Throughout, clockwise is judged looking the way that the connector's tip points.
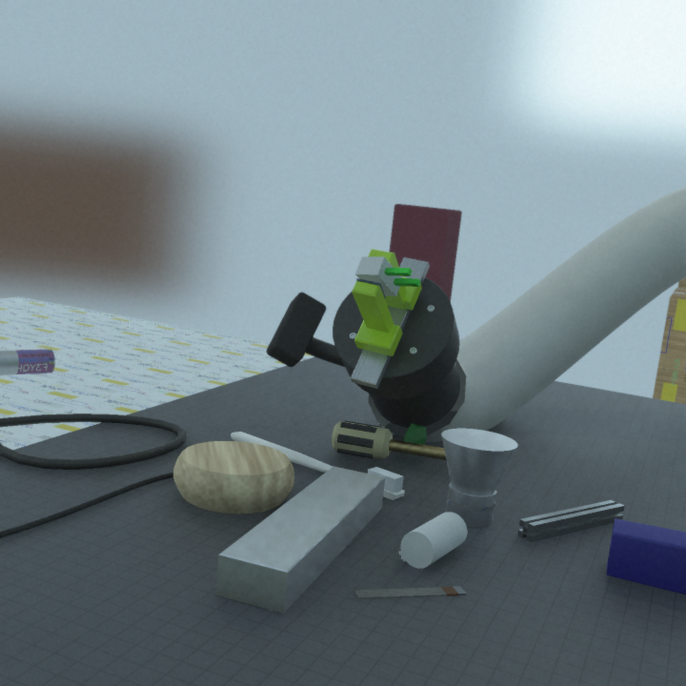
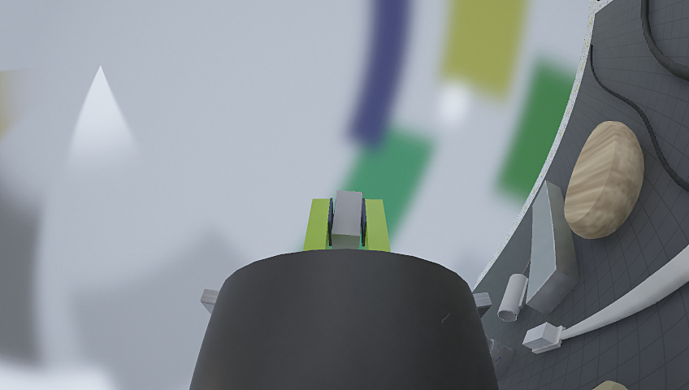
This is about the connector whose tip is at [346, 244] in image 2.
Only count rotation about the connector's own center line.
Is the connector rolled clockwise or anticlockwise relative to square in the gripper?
clockwise
